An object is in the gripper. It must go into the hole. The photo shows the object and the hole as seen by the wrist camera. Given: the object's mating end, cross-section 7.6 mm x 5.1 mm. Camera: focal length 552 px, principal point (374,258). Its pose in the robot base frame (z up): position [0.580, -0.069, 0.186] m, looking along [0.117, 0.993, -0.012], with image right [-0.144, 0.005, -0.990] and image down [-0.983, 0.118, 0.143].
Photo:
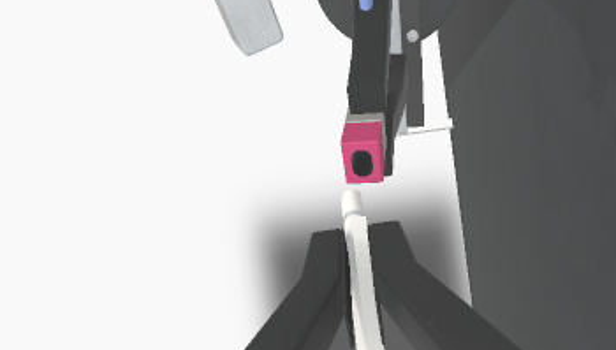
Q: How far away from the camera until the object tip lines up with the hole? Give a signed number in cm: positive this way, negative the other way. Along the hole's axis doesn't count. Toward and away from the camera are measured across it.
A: -0.9
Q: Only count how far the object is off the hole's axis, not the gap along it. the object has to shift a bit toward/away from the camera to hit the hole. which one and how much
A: toward, 9 mm
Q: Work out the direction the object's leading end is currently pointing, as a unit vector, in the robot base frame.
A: [0.93, 0.36, -0.01]
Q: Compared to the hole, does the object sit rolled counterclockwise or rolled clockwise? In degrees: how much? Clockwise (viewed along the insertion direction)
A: Clockwise, 15°
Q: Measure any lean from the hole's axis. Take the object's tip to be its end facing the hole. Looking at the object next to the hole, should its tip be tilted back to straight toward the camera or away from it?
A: Its tip should be tilted back away from the camera.
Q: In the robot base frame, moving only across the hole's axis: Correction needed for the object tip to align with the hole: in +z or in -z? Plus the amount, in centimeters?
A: -z, 0.4 cm
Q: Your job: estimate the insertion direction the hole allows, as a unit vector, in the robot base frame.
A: [0.71, 0.68, -0.16]
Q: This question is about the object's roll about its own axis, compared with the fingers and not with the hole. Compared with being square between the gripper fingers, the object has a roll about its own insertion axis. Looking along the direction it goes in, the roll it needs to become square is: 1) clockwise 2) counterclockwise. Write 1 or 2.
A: 2
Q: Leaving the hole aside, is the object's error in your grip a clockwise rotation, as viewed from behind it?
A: Yes
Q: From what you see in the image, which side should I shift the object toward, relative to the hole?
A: The right
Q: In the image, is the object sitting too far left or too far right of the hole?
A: Left
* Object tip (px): (350,197)
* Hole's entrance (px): (362,163)
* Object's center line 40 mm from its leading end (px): (368,336)
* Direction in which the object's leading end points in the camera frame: [-0.12, -0.88, 0.47]
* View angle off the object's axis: 56°
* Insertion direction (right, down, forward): [0.06, -0.64, 0.76]
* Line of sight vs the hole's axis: 31°
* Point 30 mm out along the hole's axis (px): (352,232)
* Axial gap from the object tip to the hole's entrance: 0.3 cm
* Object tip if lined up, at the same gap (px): (361,168)
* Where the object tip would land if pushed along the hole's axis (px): (351,192)
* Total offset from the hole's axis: 0.9 cm
